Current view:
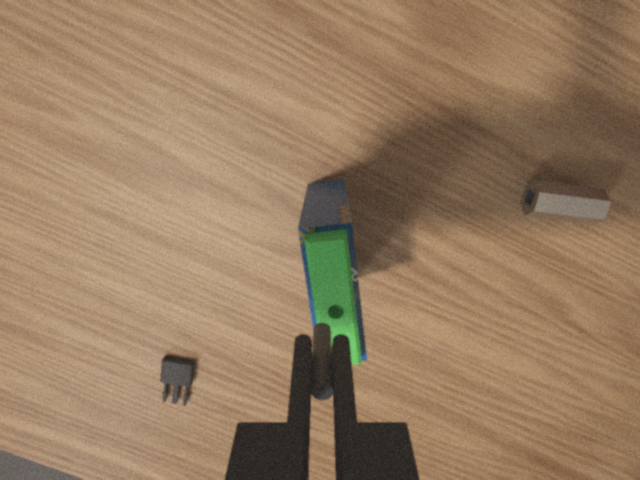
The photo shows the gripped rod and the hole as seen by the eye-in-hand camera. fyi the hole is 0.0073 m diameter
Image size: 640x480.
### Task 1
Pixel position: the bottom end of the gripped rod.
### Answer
(322, 329)
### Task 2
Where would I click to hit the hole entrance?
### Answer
(335, 311)
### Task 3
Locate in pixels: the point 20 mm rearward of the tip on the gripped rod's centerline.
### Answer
(322, 366)
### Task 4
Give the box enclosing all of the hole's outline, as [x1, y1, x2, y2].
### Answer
[327, 304, 343, 319]
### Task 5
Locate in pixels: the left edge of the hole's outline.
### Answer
(327, 312)
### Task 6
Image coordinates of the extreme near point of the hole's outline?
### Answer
(335, 304)
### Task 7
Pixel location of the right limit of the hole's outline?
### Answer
(343, 311)
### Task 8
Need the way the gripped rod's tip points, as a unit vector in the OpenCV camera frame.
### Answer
[0.00, -0.40, 0.92]
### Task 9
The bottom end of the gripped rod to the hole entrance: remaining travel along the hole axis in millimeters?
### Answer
29 mm
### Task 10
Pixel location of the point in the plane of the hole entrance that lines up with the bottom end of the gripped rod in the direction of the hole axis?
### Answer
(322, 294)
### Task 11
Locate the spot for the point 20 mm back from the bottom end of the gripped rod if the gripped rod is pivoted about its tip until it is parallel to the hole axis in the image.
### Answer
(321, 361)
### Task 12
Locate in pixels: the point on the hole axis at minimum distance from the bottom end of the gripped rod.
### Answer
(337, 349)
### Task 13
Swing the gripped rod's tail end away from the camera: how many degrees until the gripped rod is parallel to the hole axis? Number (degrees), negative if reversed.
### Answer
-4.9
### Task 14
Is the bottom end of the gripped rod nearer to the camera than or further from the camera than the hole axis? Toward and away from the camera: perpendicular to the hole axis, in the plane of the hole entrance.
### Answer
nearer
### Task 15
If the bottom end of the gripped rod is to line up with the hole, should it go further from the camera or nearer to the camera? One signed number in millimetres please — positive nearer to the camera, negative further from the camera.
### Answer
-9
